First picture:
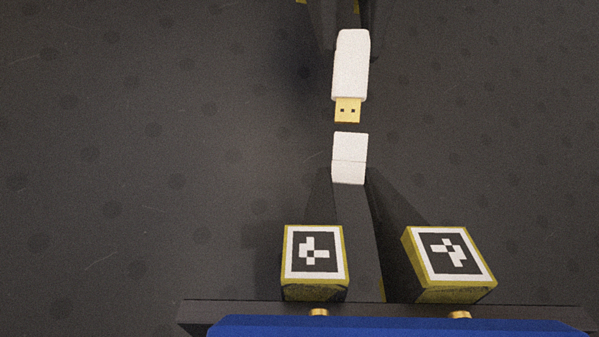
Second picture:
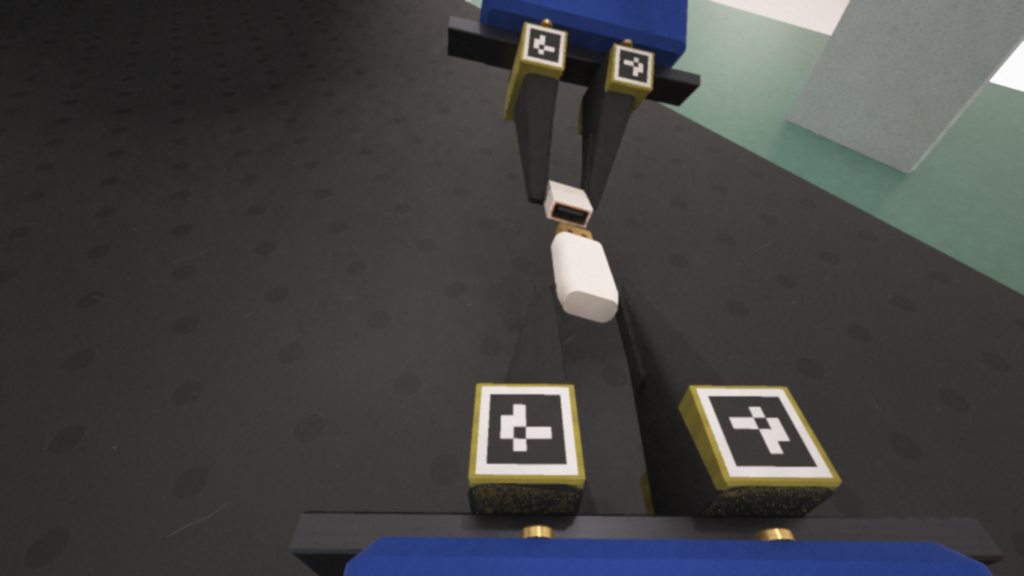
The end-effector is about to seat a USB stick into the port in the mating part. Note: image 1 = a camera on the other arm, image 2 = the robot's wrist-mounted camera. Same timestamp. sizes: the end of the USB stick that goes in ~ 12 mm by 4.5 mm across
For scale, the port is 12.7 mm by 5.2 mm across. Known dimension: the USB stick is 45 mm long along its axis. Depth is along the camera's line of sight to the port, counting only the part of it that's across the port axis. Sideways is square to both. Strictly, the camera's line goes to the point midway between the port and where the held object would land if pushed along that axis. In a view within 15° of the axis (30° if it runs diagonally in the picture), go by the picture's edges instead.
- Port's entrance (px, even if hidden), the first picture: (350, 133)
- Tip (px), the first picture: (346, 123)
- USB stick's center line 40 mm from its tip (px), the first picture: (352, 44)
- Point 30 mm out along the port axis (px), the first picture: (355, 70)
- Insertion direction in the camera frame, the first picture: [-0.08, 1.00, 0.03]
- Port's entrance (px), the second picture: (569, 214)
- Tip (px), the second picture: (572, 231)
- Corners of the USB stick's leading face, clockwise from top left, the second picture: (559, 221), (590, 231), (585, 242), (555, 232)
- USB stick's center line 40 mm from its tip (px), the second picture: (587, 295)
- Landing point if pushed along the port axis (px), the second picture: (571, 226)
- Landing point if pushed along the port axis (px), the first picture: (345, 134)
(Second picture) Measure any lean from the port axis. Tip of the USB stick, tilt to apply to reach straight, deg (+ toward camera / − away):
-3°
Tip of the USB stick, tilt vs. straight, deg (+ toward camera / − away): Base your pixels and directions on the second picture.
3°
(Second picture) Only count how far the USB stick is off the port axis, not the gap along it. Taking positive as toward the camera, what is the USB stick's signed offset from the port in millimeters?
-4.6 mm
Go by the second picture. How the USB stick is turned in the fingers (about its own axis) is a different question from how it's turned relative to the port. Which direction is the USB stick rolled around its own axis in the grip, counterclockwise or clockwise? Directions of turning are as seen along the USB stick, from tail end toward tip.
Clockwise
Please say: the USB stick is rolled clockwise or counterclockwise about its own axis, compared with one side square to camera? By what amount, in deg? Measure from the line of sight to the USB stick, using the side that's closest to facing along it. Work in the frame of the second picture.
Clockwise, 35°
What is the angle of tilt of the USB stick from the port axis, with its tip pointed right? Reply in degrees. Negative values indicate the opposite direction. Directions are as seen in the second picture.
2
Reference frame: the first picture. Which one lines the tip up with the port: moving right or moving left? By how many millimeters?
Right, 2.4 mm
